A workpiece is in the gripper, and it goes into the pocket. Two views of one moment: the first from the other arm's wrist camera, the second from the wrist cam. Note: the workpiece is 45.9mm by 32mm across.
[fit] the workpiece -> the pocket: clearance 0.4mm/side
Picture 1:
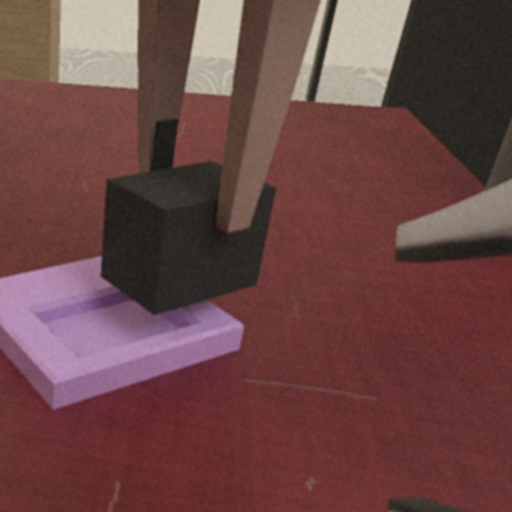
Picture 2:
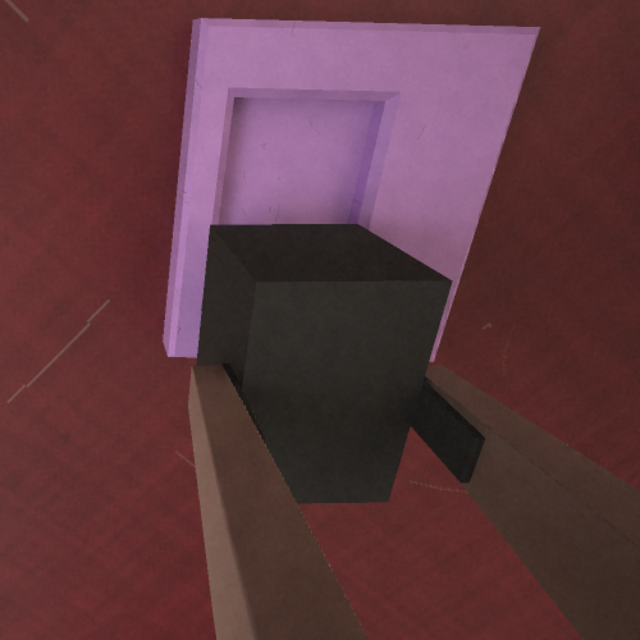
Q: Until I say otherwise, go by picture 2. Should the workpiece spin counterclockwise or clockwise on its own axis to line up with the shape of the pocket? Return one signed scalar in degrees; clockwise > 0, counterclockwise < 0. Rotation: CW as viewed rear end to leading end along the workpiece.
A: 1
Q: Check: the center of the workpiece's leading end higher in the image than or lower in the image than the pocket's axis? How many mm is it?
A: Lower, 24 mm
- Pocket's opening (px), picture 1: (113, 314)
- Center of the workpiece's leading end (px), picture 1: (177, 281)
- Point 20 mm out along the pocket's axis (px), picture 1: (117, 264)
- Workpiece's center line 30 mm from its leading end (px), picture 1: (188, 201)
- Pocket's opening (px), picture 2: (293, 209)
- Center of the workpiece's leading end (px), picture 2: (269, 322)
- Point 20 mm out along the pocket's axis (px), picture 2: (325, 233)
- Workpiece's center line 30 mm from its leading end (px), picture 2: (316, 385)
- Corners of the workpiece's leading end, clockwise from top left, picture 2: (209, 224), (357, 223), (320, 406), (192, 407)
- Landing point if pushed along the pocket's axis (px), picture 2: (257, 305)
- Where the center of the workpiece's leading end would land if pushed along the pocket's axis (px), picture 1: (174, 306)
